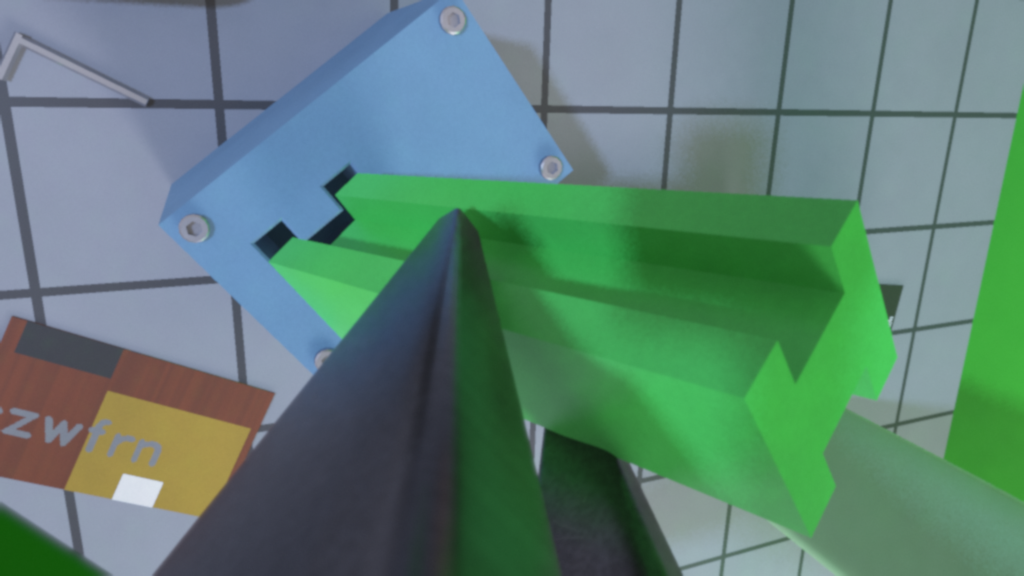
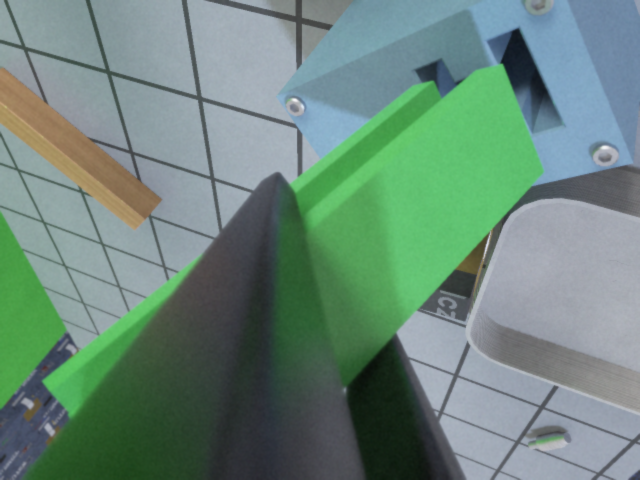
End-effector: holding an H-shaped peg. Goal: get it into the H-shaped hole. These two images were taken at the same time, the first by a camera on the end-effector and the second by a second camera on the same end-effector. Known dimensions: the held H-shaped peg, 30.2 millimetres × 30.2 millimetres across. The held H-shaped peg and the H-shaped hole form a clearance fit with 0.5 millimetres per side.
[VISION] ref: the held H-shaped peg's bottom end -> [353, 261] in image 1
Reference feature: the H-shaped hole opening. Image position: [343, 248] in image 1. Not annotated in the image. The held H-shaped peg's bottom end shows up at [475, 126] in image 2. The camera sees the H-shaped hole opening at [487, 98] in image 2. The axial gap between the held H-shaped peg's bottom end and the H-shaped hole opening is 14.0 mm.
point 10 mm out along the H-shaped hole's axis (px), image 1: [350, 257]
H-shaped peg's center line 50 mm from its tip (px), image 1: [484, 292]
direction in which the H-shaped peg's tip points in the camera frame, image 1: [-0.67, -0.15, 0.73]
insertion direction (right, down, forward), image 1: [-0.39, -0.26, 0.88]
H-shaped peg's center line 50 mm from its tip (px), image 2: [354, 238]
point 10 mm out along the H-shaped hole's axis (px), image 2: [479, 118]
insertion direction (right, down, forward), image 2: [0.39, -0.69, 0.61]
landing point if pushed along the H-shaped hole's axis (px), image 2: [487, 98]
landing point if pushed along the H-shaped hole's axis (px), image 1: [343, 249]

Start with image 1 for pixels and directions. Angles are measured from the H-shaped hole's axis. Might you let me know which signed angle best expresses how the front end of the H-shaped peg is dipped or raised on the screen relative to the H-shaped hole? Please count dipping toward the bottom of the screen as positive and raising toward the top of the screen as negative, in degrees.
+3.8°

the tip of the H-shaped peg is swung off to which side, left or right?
left

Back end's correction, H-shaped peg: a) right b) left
b

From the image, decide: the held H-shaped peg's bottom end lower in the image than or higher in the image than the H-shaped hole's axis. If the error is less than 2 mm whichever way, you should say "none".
none

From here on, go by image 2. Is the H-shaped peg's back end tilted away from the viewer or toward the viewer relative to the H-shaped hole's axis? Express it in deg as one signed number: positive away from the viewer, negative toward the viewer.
6.3

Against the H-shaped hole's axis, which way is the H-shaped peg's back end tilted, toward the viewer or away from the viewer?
away
